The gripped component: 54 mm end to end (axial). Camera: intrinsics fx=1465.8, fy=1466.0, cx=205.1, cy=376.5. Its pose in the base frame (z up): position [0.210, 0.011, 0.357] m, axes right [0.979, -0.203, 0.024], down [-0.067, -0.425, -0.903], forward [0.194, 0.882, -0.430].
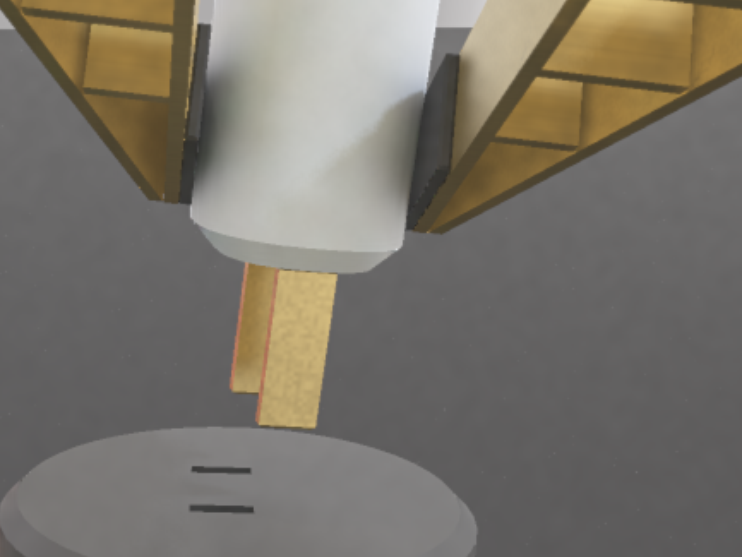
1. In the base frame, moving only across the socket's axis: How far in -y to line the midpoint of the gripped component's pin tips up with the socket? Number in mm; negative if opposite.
-0.3
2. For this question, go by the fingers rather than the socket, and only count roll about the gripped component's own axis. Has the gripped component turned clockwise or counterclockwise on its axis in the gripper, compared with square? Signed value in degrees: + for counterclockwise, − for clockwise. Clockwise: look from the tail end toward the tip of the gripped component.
12
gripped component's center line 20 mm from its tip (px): (294, 233)
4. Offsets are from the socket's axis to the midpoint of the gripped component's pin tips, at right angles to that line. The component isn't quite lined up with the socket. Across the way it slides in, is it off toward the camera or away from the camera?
away
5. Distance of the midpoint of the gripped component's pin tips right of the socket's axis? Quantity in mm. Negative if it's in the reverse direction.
5.2
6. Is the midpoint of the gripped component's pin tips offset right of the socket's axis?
yes
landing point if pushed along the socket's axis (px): (267, 487)
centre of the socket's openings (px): (221, 488)
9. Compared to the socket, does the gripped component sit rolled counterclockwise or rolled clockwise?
counterclockwise
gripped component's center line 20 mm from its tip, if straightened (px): (277, 232)
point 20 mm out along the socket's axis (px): (227, 315)
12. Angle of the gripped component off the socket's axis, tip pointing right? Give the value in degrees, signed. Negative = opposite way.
-5
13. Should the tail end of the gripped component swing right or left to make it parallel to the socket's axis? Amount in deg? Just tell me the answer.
5° left
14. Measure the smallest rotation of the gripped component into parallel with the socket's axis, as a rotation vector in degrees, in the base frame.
[0, -5, 1]
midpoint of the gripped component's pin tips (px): (270, 410)
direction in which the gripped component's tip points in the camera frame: [-0.12, 0.96, 0.25]
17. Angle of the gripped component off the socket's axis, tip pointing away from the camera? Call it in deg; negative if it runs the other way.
-1
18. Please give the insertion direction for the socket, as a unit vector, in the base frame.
[-0.04, -0.17, -0.99]
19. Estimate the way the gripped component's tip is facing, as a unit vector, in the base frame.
[-0.13, -0.16, -0.98]
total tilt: 5°
